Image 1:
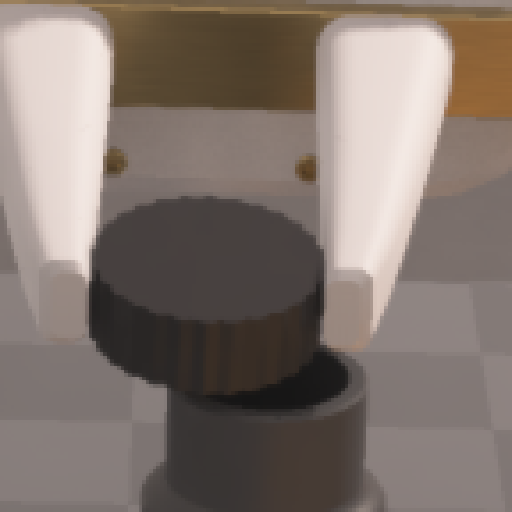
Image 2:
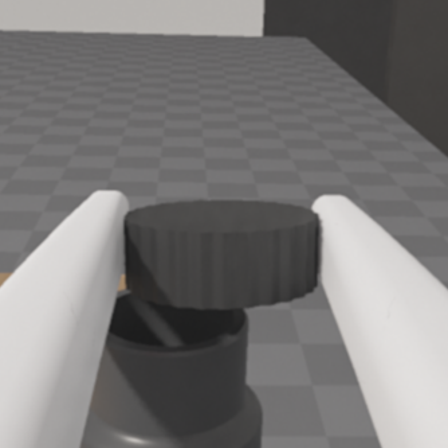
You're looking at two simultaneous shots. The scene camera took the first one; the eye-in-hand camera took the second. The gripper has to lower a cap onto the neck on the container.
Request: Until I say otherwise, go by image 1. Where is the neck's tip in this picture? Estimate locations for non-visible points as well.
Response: (268, 374)

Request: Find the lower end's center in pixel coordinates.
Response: (204, 328)

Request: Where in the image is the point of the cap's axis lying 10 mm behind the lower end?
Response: (208, 272)

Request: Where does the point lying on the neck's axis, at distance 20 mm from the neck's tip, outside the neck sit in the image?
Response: (272, 252)

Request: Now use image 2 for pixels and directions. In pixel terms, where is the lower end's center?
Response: (221, 282)

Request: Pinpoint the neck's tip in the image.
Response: (167, 314)

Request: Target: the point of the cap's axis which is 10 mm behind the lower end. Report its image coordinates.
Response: (221, 228)

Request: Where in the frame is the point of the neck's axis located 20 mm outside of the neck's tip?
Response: (168, 212)

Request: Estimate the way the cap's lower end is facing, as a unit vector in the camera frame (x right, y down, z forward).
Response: [0.01, 0.98, 0.22]

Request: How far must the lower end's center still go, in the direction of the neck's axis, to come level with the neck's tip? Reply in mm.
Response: 7 mm

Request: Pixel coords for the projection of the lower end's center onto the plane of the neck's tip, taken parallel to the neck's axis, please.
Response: (220, 317)

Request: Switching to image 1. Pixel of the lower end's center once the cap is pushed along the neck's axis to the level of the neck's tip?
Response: (203, 371)

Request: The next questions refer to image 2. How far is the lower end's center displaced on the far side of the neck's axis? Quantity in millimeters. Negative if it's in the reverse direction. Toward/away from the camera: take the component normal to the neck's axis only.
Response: -1

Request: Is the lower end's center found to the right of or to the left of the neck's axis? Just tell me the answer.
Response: right

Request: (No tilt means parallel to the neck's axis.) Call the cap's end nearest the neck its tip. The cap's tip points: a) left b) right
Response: b

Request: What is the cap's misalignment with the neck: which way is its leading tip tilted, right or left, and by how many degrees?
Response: Right, 2 degrees

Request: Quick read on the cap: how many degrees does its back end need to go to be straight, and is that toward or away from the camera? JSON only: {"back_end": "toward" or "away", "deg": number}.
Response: {"back_end": "toward", "deg": 9}

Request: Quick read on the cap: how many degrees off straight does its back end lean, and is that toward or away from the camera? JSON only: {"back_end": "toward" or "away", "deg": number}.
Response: {"back_end": "away", "deg": 9}

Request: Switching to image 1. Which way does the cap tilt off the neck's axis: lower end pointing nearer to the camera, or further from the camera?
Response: further
